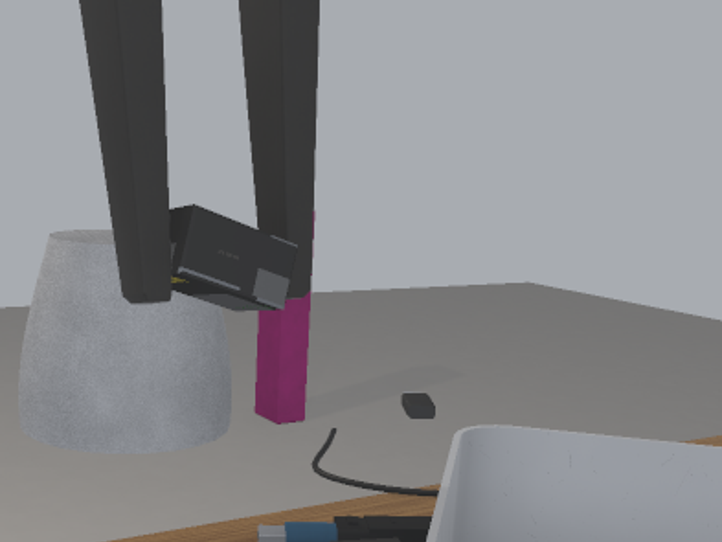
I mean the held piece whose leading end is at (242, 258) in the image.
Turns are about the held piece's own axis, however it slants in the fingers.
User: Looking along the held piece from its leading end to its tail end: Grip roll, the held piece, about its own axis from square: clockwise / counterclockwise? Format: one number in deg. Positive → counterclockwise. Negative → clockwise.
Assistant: -17
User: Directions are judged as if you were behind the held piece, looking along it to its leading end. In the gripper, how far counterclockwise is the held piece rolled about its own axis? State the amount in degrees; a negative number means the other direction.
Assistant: 17
